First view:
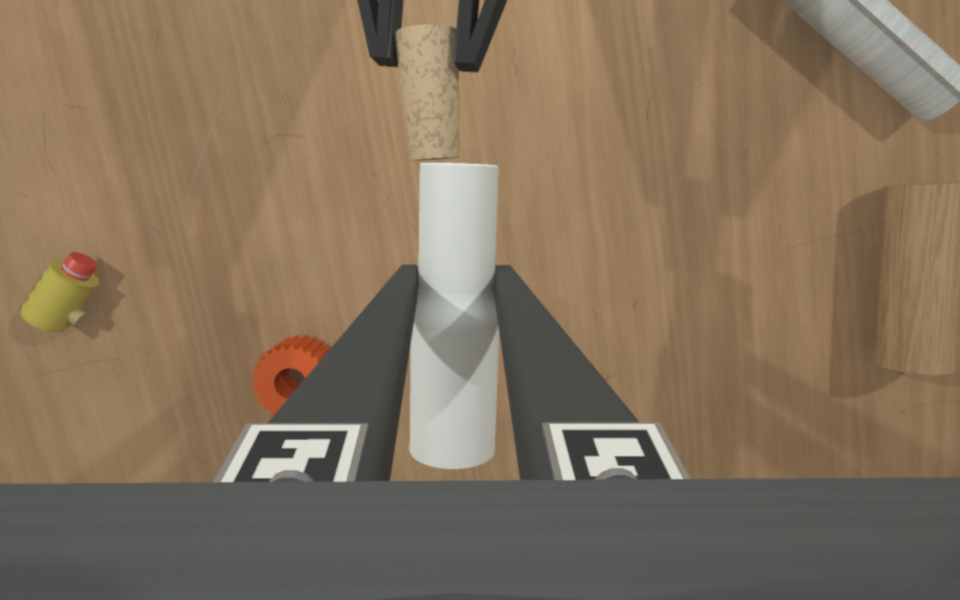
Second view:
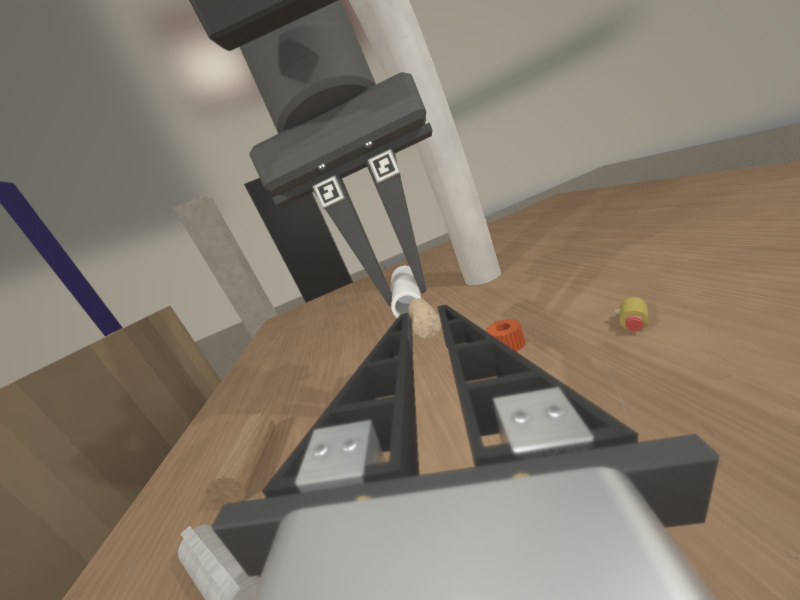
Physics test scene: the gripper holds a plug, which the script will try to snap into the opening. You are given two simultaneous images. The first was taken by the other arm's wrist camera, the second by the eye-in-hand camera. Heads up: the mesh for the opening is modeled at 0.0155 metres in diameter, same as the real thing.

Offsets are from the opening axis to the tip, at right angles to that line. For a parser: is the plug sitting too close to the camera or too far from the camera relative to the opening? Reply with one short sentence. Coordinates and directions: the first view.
It is too far from the camera.
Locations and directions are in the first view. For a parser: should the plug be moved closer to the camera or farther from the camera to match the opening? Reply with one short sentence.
It should be moved closer to the camera.
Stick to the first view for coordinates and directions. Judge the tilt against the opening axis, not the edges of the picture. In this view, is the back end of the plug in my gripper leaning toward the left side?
Yes
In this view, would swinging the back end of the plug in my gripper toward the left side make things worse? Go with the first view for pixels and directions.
Yes
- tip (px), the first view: (435, 158)
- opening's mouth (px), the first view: (459, 164)
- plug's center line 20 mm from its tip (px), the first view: (429, 77)
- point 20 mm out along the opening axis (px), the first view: (461, 82)
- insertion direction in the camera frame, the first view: [-0.03, 0.98, 0.19]
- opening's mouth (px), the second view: (407, 307)
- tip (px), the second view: (418, 307)
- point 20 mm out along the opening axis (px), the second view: (408, 318)
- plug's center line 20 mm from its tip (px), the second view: (423, 317)
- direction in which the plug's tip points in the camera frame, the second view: [-0.09, -0.26, 0.96]
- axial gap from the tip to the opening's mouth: 1 mm
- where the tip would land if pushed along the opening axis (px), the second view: (418, 307)
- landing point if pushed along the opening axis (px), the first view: (435, 163)
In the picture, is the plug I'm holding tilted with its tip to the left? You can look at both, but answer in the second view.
Yes
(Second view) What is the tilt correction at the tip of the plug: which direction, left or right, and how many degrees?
Right, 5°
